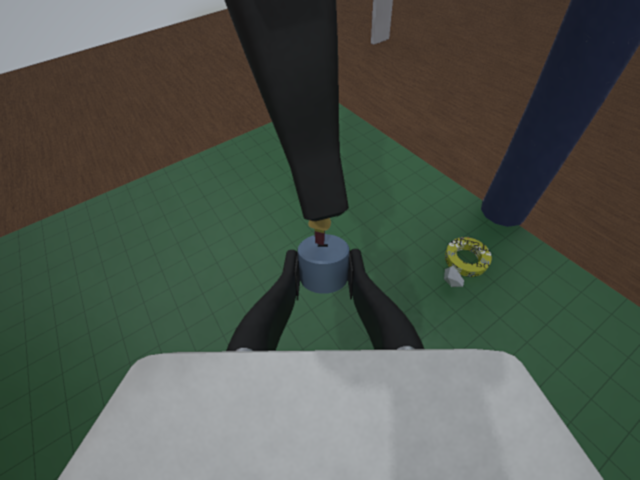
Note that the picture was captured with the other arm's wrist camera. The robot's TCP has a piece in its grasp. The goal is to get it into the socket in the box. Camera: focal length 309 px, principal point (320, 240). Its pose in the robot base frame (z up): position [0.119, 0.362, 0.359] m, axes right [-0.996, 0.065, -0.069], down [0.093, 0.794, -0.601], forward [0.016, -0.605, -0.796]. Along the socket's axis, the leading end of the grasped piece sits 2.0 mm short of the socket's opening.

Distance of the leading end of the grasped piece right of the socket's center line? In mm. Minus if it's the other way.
-1.2
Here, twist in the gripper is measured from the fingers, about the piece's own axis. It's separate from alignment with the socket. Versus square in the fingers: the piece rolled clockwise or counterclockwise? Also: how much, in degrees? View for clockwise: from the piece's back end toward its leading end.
Hard to tell from this view: probably between 43.0° clockwise and 4.0° counterclockwise. I'd look again from closer, or from another side.
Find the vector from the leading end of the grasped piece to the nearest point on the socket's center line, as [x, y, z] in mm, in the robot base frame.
[-1.3, -0.9, -0.4]
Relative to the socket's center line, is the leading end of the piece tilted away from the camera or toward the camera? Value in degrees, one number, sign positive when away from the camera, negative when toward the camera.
+20.6
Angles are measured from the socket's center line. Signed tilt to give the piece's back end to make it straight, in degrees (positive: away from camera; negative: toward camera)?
+20.6°
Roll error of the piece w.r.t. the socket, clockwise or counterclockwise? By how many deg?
Can't tell exactly from this view: probably between 41.0° clockwise and 5.0° counterclockwise. I'd look again from closer, or from another side.
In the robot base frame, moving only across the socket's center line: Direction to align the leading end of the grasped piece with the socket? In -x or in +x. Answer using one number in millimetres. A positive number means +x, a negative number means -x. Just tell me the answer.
-1.3
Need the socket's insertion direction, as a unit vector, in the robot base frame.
[0.07, 0.33, -0.94]
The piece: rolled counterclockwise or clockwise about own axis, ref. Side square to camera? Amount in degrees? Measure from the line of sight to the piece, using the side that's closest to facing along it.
Hard to tell from this view: somewhere between 52.0° clockwise and 6.0° clockwise. I'd look again from closer, or from another side.
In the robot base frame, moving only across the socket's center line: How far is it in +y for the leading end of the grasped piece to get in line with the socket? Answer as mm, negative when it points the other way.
-0.9
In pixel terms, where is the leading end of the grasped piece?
(319, 242)
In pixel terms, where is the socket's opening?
(322, 245)
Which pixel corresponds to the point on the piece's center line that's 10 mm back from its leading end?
(319, 227)
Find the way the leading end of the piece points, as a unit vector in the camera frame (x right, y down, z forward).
[0.00, 0.59, 0.81]
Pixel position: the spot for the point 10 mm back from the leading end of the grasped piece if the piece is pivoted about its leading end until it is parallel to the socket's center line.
(319, 221)
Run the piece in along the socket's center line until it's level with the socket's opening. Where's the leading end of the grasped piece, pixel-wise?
(319, 246)
